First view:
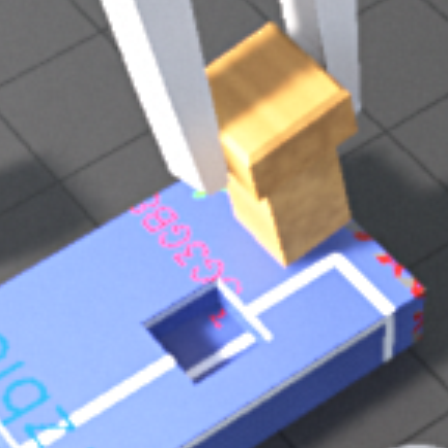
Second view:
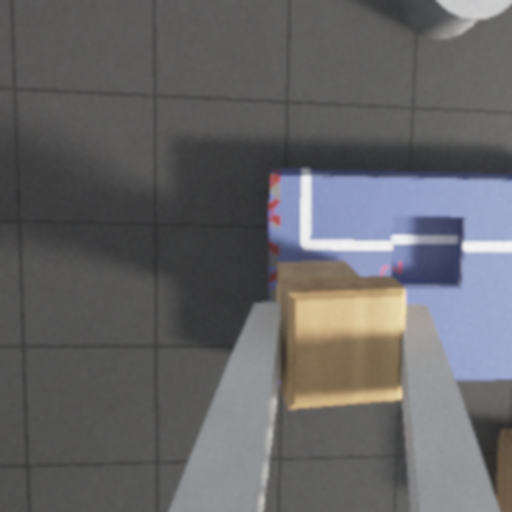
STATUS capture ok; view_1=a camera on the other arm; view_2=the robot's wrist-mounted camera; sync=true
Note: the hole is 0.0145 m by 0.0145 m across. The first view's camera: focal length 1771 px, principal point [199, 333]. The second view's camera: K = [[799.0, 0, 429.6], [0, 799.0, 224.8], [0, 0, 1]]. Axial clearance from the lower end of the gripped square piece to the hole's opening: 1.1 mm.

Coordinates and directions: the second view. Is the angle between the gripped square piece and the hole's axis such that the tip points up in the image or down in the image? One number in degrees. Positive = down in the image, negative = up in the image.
0
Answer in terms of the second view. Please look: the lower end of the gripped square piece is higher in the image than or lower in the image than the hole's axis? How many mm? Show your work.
Tip at [310, 293], hole at [428, 252]
Gap along the axis ≈ 1.1 mm
Pushed straight in, it lands at [310, 292]
Its miss has a component of 35.5 px down in the image
Scale that way ≈ 4.93 px/mm
Offset = 35.5 / 4.93 = 7.2 mm
Answer: lower, 7.2 mm
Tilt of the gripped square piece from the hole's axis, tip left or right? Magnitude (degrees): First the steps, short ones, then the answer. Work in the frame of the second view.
Tip at [310, 293]
30 mm back along its center line: [342, 340]
If it were straight, that would be at [313, 341]
The difference has a component of 28.6 px right
At about 6.34 px/mm, that's 28.6 / 6.34 = 4.5 mm
Its rear end leans asin(4.5 / 30) = 9° that way, so its tip points left
Answer: left, 9°
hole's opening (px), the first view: [206, 330]
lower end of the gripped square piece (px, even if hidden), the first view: [293, 220]
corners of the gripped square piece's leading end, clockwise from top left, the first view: [241, 218], [300, 176], [346, 221], [286, 265]
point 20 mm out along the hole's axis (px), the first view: [198, 251]
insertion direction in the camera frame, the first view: [0.06, 0.57, 0.82]
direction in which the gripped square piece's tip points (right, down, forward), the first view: [0.19, 0.49, 0.85]
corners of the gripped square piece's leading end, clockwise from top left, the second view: [279, 264], [341, 262], [340, 321], [279, 324]
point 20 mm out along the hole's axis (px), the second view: [446, 275]
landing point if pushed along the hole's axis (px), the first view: [293, 224]
